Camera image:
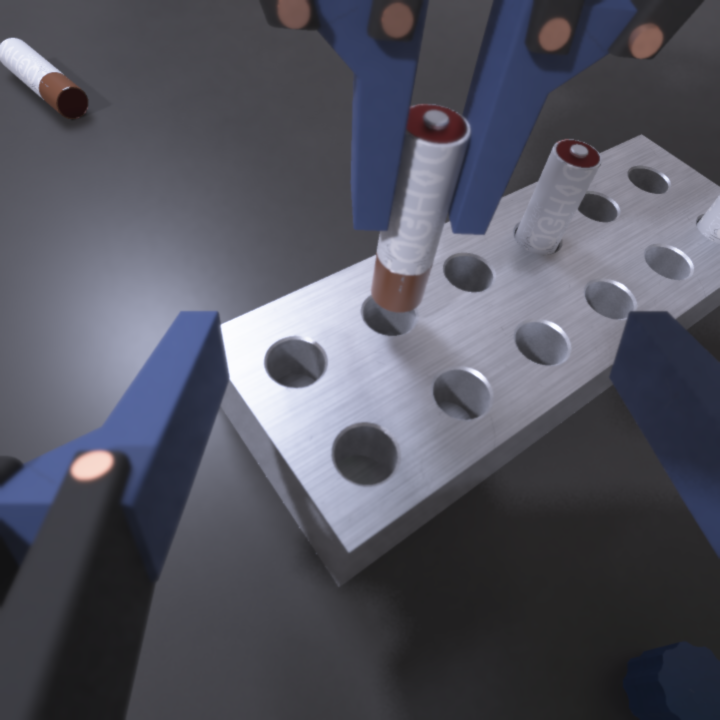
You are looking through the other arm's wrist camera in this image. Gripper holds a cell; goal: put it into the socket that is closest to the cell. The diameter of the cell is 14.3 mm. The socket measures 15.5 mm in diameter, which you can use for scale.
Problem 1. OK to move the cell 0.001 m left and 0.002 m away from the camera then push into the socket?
Yes. It's already straight, so go ahead.
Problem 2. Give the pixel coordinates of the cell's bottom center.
[396, 292]
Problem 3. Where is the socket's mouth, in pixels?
[389, 313]
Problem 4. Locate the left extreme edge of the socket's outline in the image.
[363, 307]
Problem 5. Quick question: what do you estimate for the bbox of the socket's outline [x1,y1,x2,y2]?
[363, 292, 416, 334]
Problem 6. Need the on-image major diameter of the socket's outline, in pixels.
54 px
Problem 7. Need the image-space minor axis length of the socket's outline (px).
41 px
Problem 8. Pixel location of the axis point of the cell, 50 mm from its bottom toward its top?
[435, 123]
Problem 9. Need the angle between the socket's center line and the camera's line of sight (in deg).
40.2°
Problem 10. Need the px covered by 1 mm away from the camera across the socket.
2.7
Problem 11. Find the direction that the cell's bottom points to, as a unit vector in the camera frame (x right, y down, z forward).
[-0.11, 0.57, 0.81]
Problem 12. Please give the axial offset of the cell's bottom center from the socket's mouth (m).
0.011 m
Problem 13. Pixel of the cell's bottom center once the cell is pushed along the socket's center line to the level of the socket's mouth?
[391, 317]
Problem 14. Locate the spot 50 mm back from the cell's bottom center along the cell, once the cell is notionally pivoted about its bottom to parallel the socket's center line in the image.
[435, 123]
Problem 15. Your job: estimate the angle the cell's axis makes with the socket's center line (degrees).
0.0°
